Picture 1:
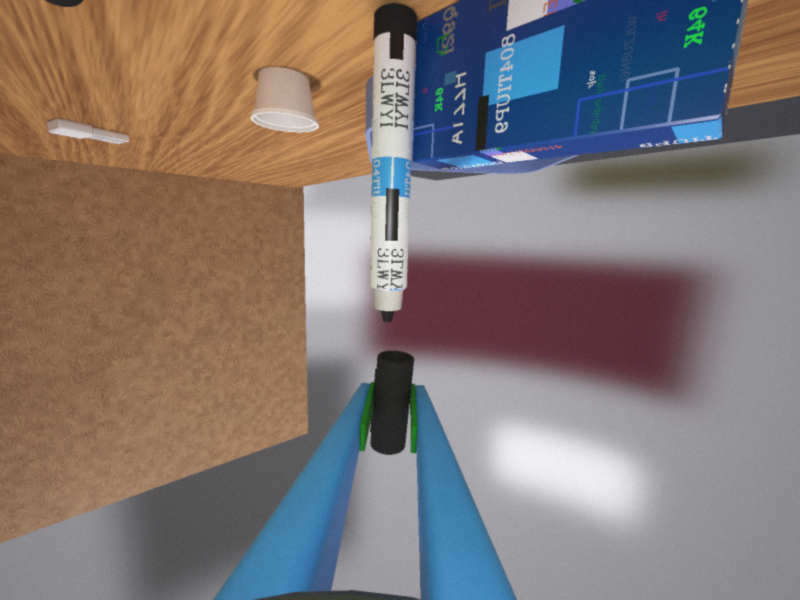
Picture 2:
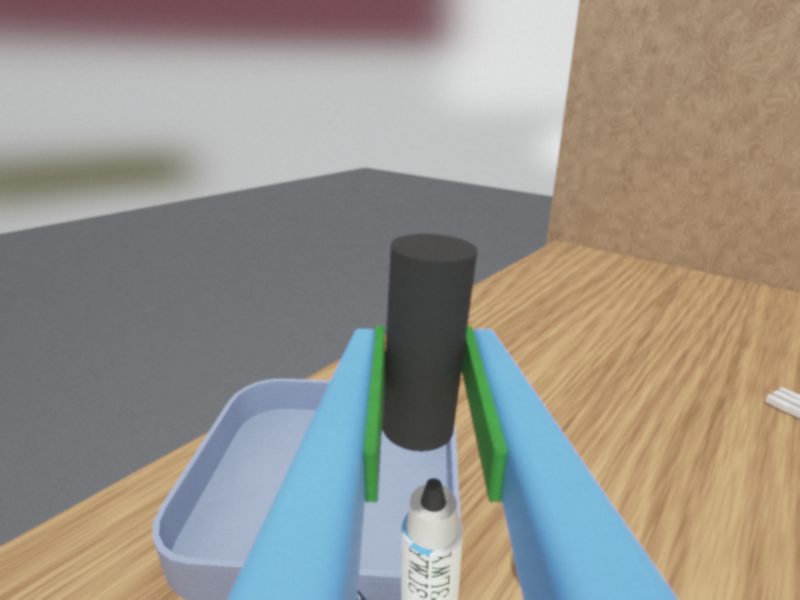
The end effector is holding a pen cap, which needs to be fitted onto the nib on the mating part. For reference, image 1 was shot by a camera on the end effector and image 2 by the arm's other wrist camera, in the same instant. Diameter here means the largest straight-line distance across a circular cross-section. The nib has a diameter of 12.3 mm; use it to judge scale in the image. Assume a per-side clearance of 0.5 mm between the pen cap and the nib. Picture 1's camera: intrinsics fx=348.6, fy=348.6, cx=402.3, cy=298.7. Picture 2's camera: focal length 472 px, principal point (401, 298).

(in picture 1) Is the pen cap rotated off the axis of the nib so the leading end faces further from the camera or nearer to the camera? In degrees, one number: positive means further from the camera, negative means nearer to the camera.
-0.4

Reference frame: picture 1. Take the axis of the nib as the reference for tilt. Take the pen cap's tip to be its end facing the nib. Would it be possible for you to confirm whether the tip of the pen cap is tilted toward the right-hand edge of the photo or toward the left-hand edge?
It is tilted toward the right-hand edge.

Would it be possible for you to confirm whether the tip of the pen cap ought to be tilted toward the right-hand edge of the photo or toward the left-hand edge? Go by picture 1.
It ought to be tilted toward the left-hand edge.

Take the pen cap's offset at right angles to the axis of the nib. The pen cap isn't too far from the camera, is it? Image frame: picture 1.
Yes, it is.

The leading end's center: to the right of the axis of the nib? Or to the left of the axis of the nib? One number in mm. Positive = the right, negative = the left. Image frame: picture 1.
4

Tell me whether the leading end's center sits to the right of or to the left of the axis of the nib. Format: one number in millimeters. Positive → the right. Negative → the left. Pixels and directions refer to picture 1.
4

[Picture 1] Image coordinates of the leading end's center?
(395, 356)

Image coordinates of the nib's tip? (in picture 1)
(387, 321)

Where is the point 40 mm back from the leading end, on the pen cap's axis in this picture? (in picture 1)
(388, 440)

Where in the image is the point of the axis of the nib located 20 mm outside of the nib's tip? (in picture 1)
(386, 366)

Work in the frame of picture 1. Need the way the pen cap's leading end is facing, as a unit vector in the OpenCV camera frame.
[0.09, -0.98, -0.19]

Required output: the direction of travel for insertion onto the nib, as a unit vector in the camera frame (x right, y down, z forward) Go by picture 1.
[0.03, -0.98, -0.19]

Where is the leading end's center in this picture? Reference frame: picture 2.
(417, 426)

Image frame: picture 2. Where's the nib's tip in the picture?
(434, 484)

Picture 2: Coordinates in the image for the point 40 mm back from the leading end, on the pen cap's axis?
(433, 254)

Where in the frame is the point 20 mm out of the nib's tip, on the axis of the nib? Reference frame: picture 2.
(436, 414)

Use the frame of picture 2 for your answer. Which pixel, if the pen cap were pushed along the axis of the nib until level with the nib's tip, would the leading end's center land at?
(416, 480)

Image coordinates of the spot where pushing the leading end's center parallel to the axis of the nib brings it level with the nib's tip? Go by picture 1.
(397, 320)

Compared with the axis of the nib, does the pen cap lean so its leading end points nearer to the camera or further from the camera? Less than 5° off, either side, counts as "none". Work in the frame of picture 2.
none
